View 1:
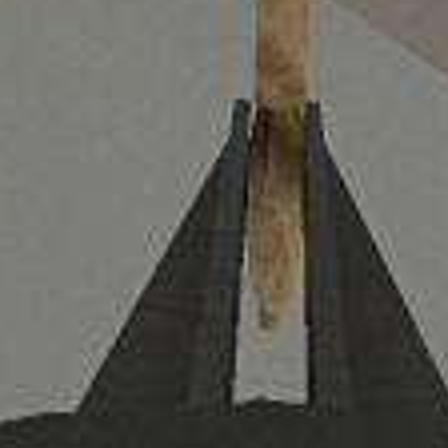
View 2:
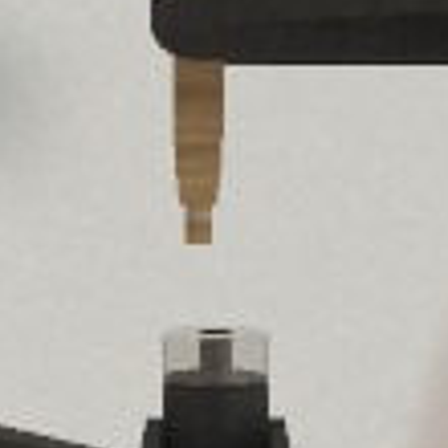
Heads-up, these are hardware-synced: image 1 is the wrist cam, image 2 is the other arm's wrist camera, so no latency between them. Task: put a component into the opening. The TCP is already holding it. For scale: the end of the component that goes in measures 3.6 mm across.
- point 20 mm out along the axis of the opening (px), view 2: (215, 174)
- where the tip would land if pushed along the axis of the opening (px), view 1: (268, 394)
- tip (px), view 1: (269, 325)
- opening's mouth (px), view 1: (259, 405)
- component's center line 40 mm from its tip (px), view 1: (281, 55)
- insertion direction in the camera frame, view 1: [-0.03, 0.95, 0.31]
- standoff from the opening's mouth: 11 mm
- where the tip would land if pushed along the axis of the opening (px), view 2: (198, 329)
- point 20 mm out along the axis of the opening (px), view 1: (262, 278)
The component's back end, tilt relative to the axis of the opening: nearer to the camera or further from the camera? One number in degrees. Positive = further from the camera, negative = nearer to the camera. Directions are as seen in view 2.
1
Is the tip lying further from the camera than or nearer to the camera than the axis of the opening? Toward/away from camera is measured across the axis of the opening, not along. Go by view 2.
further
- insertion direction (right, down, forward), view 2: [0.00, 0.98, 0.17]
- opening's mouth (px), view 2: (215, 331)
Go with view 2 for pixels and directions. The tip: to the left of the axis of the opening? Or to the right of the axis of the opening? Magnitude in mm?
left, 2 mm
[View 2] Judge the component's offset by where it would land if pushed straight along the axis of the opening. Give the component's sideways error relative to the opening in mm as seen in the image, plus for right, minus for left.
-2 mm
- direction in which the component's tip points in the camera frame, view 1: [-0.05, 0.95, 0.31]
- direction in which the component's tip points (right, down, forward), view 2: [-0.01, 0.99, 0.16]
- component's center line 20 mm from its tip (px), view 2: (198, 84)
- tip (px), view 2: (198, 243)
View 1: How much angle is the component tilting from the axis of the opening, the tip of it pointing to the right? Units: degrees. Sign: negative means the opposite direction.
-1
